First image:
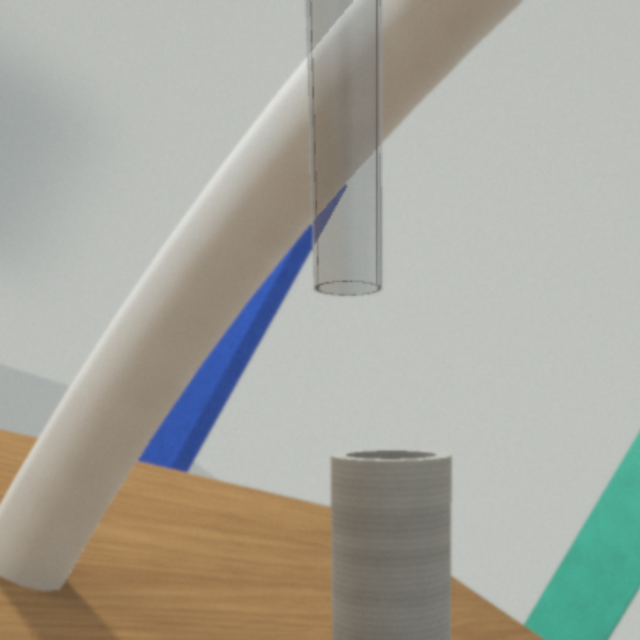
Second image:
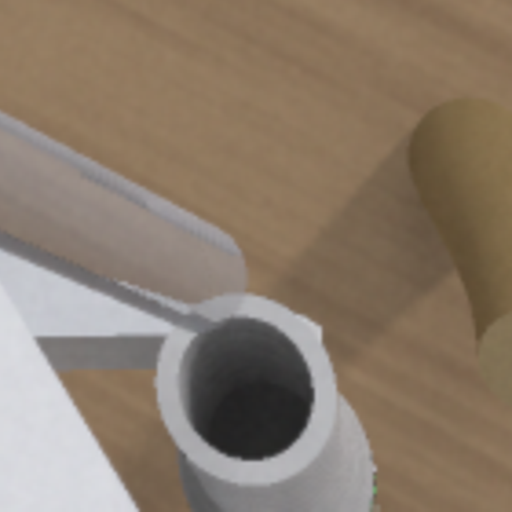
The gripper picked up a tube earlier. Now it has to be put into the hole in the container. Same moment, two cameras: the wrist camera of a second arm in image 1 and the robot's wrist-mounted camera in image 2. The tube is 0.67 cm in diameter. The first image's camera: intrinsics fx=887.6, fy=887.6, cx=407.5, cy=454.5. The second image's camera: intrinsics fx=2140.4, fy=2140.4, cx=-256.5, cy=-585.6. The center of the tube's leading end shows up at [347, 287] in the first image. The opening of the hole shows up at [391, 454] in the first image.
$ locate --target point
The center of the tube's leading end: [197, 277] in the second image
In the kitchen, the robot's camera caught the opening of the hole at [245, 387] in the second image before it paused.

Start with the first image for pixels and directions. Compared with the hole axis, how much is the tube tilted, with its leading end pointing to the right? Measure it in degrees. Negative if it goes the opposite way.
0
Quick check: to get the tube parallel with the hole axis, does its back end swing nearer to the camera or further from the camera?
further
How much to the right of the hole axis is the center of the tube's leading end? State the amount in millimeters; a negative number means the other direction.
-4
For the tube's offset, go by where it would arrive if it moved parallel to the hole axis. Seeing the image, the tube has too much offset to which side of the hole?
The left
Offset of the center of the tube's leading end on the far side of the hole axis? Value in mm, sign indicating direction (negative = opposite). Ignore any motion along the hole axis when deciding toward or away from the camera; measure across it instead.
-2
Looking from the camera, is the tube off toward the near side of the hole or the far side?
Near side
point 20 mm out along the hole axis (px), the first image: [390, 256]
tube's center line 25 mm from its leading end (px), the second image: [31, 196]
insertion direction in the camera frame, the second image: [0.25, 0.52, 0.81]
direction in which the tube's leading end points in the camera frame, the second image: [0.53, 0.47, 0.71]
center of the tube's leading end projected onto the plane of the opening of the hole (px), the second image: [215, 322]
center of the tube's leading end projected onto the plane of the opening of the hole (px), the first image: [349, 456]
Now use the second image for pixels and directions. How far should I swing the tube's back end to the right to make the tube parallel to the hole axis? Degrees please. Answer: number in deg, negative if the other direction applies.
17
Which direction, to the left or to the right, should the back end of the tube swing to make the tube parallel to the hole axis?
right
